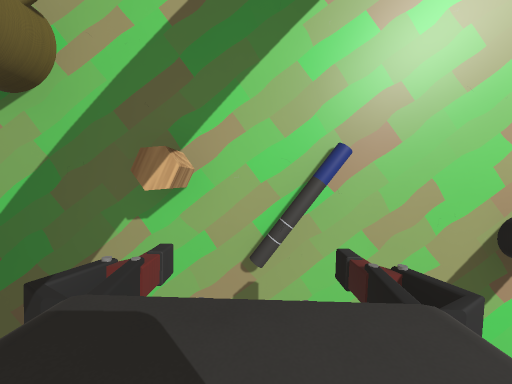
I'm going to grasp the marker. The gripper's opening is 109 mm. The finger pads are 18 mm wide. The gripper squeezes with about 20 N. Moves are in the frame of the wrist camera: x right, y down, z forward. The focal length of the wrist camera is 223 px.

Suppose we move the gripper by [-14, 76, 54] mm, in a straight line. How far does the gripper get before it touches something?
All the way
